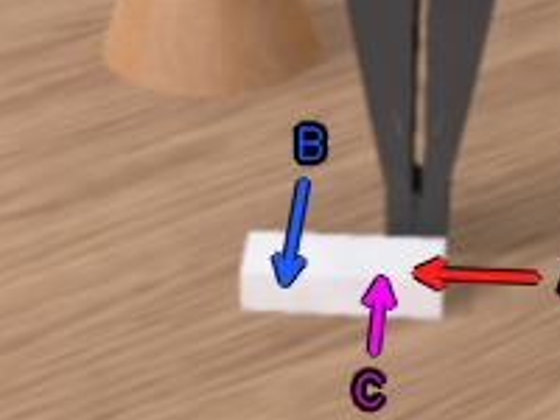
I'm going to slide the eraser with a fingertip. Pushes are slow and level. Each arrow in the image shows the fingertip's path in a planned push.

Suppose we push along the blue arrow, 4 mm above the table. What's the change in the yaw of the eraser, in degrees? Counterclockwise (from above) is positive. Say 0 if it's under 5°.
38
